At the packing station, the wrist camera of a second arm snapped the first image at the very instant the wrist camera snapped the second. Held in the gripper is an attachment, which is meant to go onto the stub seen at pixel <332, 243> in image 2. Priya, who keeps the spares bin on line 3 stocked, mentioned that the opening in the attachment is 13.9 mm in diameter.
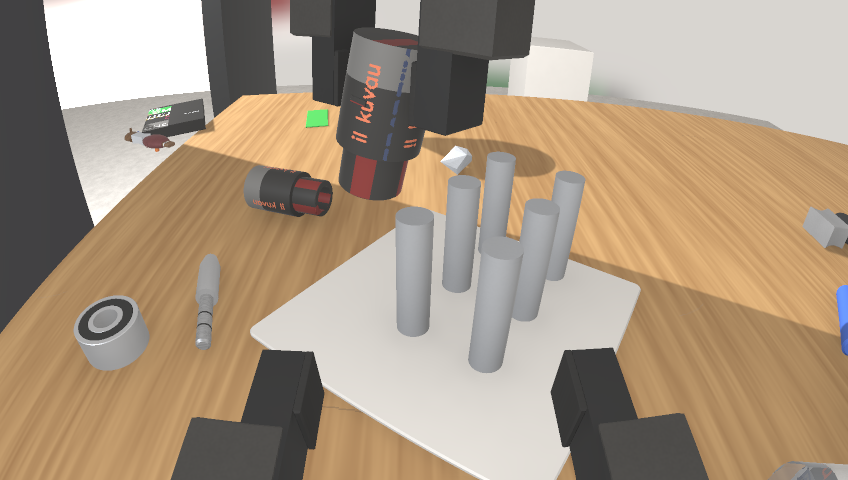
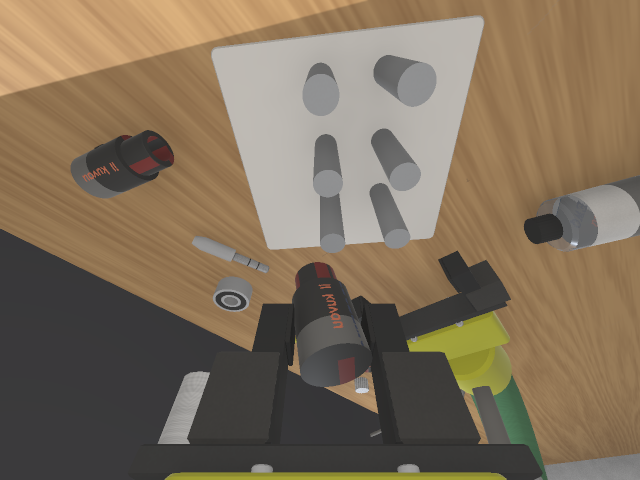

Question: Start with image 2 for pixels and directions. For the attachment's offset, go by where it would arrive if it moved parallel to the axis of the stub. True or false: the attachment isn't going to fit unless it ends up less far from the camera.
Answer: True
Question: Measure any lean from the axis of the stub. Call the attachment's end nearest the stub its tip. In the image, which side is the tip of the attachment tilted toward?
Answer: Left
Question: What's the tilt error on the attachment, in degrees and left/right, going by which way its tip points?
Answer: 10.4° left
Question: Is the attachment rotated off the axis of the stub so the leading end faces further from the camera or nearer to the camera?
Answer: further
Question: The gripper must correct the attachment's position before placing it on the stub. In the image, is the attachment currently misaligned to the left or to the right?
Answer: To the left
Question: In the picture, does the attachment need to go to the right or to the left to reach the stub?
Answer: It needs to go to the right.
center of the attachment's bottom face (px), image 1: (370, 184)
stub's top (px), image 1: (414, 215)
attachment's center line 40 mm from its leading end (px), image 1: (395, 61)
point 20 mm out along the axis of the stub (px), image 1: (415, 160)
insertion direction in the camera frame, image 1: [-0.03, 0.84, 0.54]
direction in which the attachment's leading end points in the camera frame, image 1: [-0.22, 0.80, 0.55]
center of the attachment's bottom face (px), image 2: (315, 277)
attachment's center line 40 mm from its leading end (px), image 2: (332, 349)
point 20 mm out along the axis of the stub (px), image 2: (334, 272)
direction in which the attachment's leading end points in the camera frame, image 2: [-0.18, -0.54, 0.82]
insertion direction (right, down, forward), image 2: [0.00, -0.63, 0.78]
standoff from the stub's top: 13 mm
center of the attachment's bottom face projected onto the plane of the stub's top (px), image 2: (315, 260)
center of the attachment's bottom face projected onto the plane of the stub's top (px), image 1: (371, 219)
